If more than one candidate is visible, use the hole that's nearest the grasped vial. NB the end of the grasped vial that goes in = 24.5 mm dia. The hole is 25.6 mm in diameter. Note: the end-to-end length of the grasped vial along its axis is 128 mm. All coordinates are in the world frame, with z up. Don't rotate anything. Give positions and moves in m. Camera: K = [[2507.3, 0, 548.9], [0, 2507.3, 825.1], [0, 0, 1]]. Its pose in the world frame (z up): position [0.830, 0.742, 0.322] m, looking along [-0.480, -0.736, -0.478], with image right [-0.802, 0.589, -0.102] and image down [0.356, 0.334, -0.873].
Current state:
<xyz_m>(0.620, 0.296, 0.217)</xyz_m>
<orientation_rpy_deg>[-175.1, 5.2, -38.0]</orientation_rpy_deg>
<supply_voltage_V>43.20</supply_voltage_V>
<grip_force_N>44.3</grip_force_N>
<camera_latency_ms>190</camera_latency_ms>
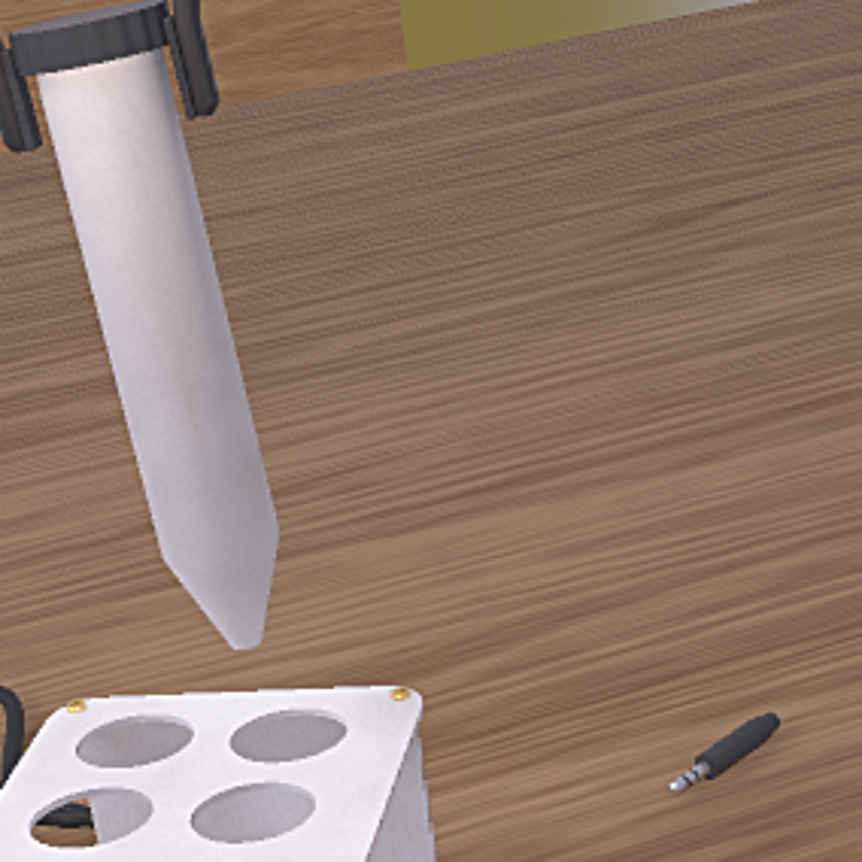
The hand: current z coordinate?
0.217 m
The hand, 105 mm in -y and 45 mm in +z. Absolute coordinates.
(0.620, 0.191, 0.262)
